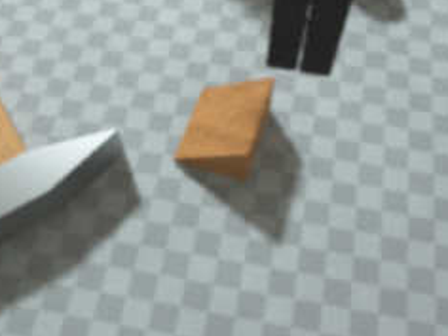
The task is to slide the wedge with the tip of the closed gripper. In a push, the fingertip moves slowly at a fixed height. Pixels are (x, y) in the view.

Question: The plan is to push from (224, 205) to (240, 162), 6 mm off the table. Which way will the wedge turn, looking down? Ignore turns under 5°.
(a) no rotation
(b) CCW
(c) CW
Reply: b
